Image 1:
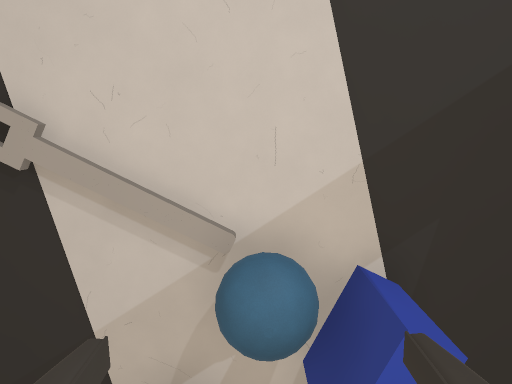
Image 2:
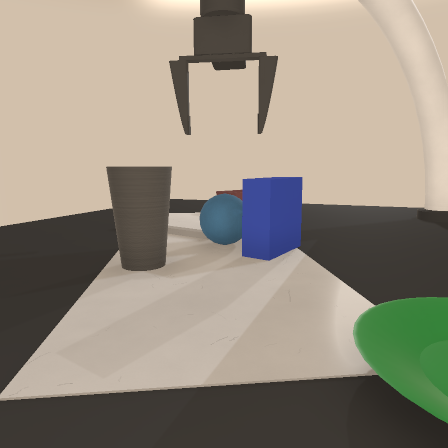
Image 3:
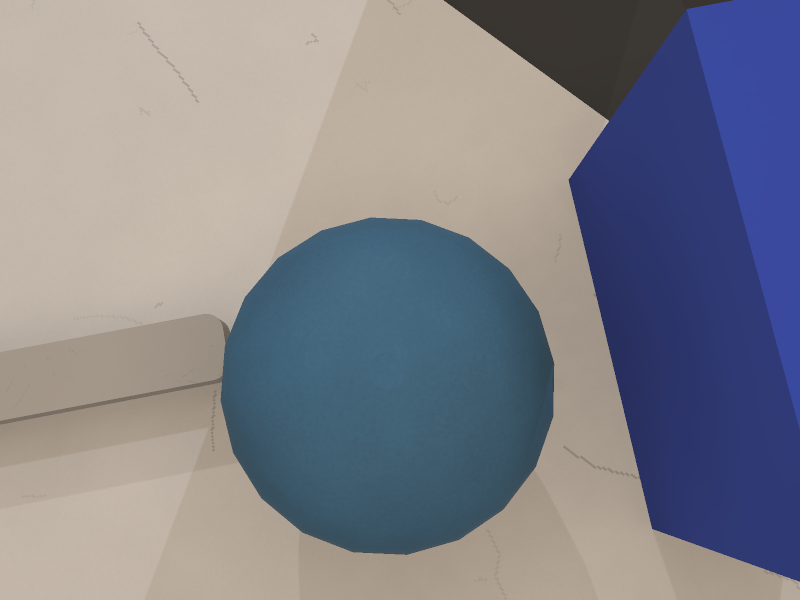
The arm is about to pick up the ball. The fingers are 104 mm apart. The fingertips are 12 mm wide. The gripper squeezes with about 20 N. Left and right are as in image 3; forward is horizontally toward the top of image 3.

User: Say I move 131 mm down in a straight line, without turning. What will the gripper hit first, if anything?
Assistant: Nothing
